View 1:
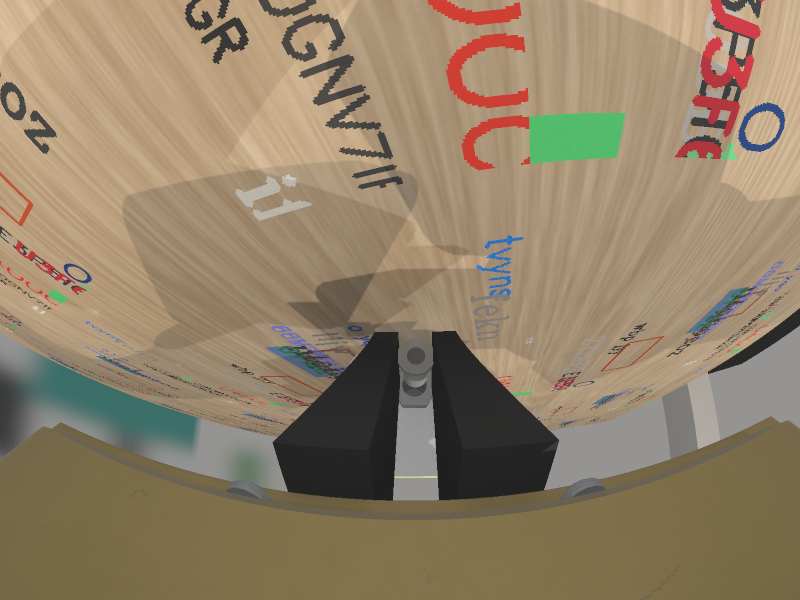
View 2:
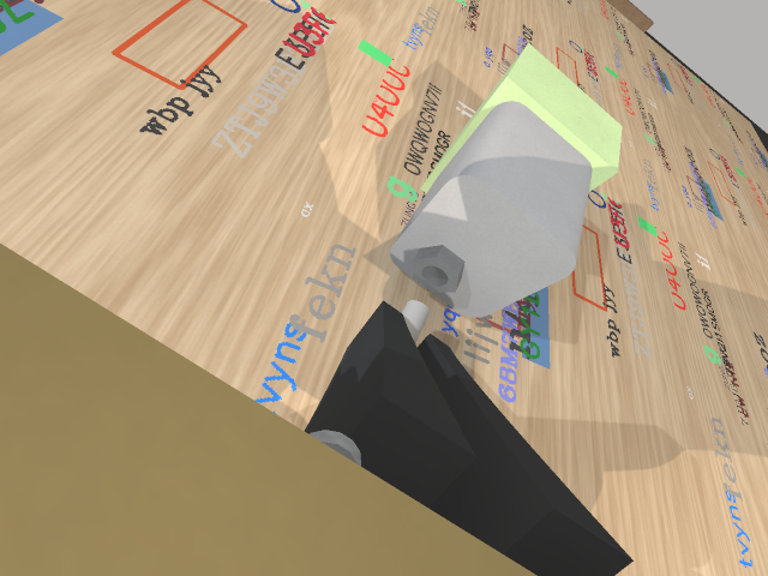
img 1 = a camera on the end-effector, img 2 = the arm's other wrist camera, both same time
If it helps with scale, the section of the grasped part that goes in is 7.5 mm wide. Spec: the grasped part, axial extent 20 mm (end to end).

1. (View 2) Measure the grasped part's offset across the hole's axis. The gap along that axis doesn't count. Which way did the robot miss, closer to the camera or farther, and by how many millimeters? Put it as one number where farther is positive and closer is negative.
-0.7 mm
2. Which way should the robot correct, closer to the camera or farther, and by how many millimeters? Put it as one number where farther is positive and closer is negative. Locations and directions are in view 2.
+0.7 mm
